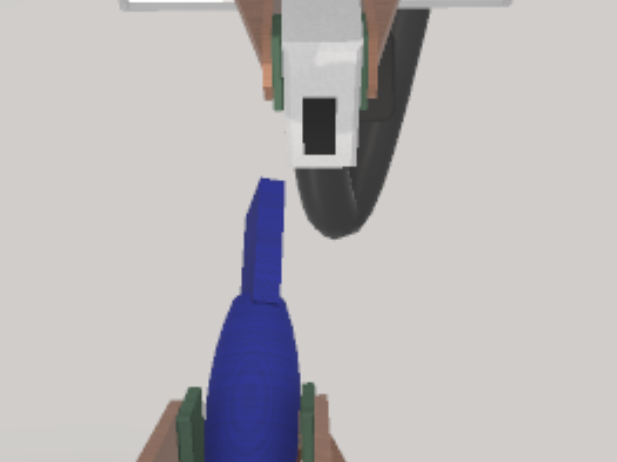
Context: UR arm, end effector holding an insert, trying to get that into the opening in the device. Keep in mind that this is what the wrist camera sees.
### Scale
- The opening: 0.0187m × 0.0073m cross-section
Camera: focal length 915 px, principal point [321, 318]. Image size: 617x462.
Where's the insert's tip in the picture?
[264, 198]
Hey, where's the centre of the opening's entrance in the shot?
[319, 127]
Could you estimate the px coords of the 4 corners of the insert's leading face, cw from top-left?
[260, 177], [284, 180], [269, 217], [246, 214]
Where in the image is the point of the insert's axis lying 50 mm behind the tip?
[251, 440]
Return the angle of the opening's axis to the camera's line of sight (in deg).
48 deg
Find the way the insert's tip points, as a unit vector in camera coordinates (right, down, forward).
[0.03, -0.93, 0.37]
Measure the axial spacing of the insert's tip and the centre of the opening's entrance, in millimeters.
25.9 mm
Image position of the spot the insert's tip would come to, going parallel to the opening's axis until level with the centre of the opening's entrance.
[264, 102]
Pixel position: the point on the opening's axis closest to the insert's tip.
[322, 220]
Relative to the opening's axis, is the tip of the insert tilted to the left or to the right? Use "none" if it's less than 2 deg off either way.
Right
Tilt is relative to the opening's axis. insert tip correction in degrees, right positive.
-3
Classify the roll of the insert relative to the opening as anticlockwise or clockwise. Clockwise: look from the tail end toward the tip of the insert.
Clockwise
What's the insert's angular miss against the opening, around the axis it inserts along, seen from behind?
14 degrees clockwise
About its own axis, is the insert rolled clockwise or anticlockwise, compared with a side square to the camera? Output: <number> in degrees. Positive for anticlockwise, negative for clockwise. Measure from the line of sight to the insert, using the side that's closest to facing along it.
-9
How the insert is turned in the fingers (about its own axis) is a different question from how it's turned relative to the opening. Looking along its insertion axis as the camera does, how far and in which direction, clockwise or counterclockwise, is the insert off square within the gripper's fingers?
It's 15° clockwise off square in the fingers.
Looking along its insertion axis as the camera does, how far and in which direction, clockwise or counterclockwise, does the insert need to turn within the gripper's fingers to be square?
It needs to turn 15° counterclockwise in the fingers.
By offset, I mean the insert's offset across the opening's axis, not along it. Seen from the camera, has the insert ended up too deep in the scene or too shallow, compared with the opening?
Too shallow
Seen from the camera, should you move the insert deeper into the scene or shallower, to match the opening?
Deeper
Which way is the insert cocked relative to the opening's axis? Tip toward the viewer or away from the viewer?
Toward
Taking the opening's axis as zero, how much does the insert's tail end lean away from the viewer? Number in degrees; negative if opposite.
9
